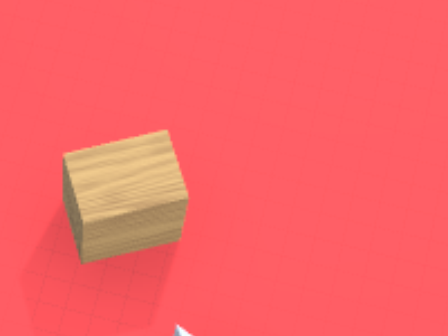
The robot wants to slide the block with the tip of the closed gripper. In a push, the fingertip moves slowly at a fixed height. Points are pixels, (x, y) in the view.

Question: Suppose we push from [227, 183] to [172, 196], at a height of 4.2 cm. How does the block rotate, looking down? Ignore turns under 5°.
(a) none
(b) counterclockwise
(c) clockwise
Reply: c
